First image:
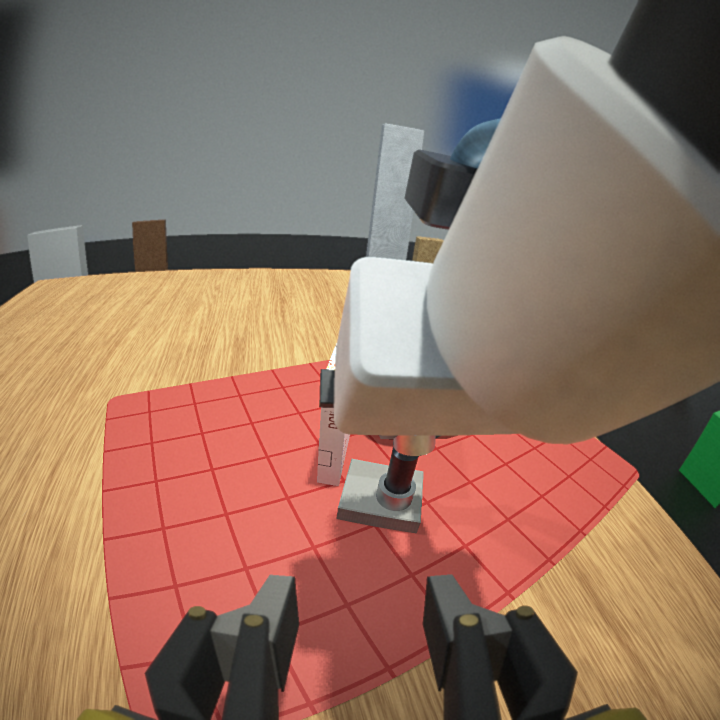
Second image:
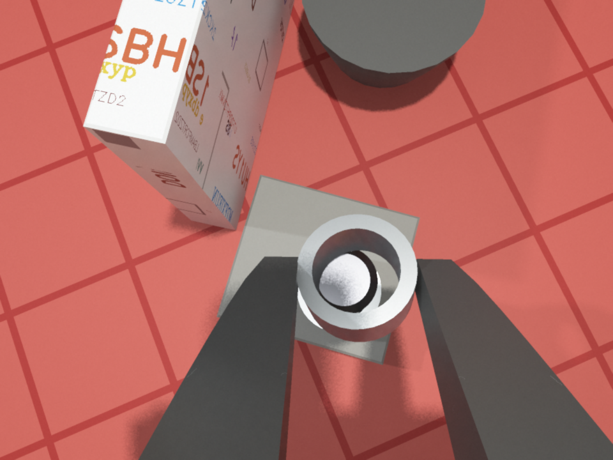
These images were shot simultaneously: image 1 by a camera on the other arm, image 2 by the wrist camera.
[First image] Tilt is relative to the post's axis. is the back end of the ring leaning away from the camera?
yes
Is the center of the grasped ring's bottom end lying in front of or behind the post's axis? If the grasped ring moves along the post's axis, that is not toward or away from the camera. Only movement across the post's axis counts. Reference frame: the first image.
In front
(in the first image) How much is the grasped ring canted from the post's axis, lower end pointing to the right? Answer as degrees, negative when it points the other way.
10
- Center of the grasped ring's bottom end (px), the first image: (414, 445)
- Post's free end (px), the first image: (406, 449)
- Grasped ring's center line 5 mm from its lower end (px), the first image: (414, 437)
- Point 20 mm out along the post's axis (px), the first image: (413, 422)
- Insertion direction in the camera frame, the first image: [-0.11, 0.87, 0.48]
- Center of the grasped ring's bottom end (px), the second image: (358, 287)
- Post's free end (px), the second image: (343, 279)
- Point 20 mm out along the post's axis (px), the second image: (348, 269)
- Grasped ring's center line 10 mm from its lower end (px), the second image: (356, 273)
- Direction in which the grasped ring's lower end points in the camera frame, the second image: [0.13, 0.38, 0.92]
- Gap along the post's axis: 5.0 mm
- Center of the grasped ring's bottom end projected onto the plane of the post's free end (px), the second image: (357, 289)
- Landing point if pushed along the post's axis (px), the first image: (412, 451)
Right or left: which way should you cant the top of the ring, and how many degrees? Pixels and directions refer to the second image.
Right, 6 degrees
